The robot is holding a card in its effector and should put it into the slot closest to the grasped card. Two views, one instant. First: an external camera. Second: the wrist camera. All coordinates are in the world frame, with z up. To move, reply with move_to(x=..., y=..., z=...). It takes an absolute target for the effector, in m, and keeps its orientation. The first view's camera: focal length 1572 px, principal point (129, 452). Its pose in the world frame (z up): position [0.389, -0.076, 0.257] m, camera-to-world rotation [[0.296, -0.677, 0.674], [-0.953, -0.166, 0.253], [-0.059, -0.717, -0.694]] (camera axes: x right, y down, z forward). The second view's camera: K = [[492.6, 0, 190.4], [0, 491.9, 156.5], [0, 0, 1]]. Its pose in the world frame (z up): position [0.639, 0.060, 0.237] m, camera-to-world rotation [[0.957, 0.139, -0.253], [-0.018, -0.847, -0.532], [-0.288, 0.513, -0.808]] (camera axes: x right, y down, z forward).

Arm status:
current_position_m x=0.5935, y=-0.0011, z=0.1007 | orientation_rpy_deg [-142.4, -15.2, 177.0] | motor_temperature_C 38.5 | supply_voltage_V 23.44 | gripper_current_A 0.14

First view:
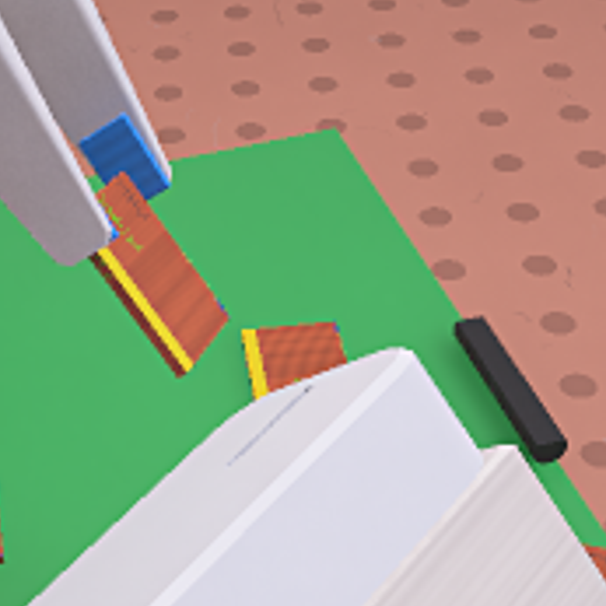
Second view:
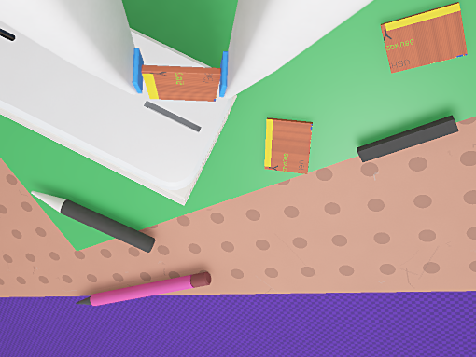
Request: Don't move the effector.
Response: move_to(x=0.5935, y=-0.0011, z=0.1007)
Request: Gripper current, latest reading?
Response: 0.14 A
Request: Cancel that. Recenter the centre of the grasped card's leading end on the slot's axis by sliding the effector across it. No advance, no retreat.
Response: move_to(x=0.5903, y=-0.0037, z=0.1041)
